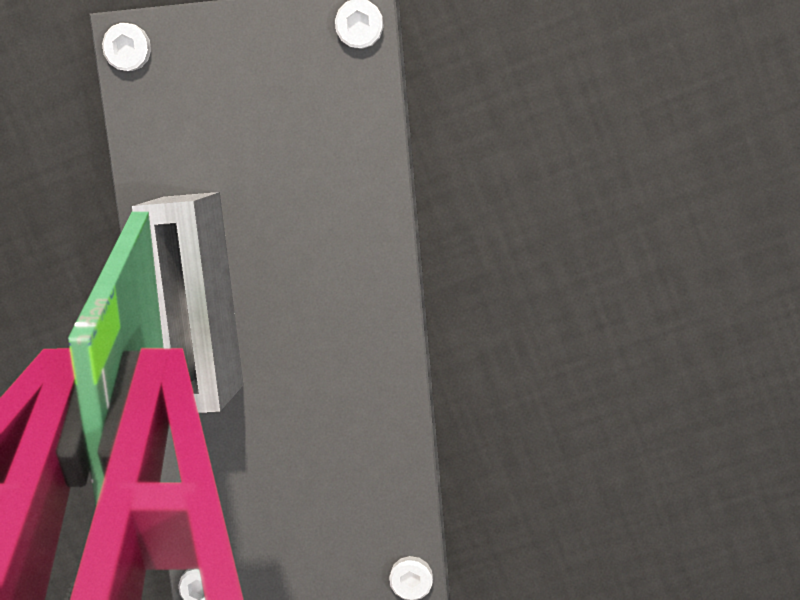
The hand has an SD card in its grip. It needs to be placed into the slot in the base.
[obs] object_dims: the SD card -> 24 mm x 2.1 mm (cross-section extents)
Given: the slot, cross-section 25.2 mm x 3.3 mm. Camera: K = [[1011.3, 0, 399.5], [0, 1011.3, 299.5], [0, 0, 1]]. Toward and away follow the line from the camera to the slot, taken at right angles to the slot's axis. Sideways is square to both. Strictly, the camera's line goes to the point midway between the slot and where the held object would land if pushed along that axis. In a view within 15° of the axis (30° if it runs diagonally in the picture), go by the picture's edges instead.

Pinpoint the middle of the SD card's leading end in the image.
(150, 293)
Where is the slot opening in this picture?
(176, 310)
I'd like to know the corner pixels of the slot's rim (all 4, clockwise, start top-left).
(153, 224), (176, 222), (198, 393), (177, 395)
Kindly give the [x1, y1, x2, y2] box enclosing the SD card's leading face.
[132, 210, 166, 369]
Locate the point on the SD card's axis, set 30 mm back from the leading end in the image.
(98, 425)
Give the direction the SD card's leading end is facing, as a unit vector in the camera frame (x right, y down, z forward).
[-0.03, -0.48, 0.88]
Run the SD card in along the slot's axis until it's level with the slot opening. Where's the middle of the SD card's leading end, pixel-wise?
(173, 280)
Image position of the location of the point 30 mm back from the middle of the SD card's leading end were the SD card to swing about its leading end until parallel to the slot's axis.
(53, 348)
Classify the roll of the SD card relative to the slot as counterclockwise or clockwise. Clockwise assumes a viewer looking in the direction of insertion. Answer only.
clockwise
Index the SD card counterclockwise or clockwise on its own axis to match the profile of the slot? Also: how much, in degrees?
counterclockwise, 7 deg
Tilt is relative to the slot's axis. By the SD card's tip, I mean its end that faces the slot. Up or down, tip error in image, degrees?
Up 18°
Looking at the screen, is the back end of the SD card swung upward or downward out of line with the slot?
downward
